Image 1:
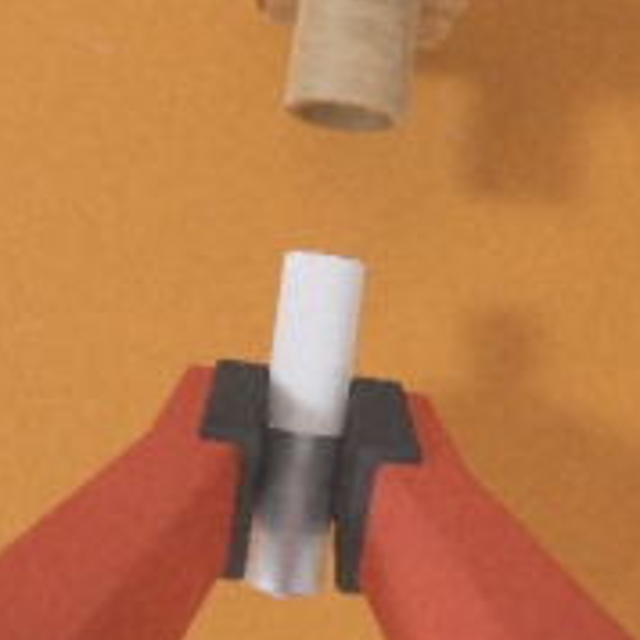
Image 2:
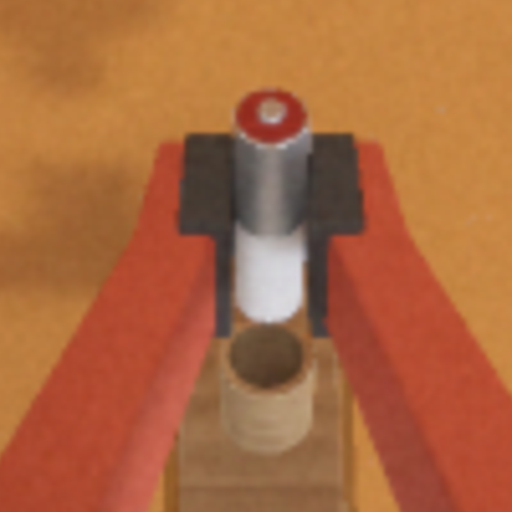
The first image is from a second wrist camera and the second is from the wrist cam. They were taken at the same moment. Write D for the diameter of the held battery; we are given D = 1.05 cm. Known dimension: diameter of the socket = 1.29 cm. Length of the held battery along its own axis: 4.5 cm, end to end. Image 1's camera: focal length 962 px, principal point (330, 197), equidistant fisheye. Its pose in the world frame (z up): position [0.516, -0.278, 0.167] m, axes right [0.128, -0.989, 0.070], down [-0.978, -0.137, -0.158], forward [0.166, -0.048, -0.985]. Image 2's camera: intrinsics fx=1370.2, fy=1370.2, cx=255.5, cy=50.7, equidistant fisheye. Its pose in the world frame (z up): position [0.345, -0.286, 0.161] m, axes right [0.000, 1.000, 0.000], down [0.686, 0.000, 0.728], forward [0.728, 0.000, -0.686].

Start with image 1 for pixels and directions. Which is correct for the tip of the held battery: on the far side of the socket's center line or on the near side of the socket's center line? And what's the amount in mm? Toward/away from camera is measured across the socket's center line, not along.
0.0 mm
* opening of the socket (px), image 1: (345, 118)
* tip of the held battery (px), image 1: (325, 257)
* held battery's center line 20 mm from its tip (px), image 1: (305, 408)
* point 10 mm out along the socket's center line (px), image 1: (335, 190)
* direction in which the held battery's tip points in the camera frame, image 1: [0.13, -0.98, 0.17]
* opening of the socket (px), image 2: (266, 355)
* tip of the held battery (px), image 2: (268, 294)
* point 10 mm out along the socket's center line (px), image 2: (267, 324)
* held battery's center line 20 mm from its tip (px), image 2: (269, 220)
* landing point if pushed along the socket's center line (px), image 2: (267, 355)
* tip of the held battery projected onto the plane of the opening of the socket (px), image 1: (343, 117)
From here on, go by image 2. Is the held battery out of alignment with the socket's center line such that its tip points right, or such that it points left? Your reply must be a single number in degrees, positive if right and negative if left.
0
